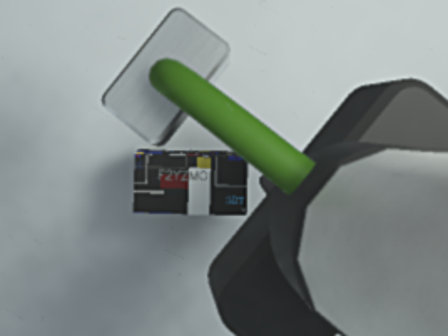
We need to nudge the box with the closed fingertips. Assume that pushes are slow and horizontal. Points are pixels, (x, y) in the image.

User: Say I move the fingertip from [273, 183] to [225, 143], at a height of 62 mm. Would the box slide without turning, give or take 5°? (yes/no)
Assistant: no
